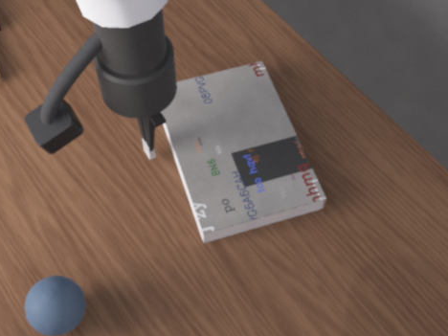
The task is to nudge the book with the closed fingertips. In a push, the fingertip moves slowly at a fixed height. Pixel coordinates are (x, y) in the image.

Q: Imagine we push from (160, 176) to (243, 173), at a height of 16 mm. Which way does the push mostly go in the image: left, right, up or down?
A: right

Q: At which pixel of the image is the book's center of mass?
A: (234, 145)

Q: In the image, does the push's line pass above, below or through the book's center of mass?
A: Below it

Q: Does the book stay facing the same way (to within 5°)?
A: No.
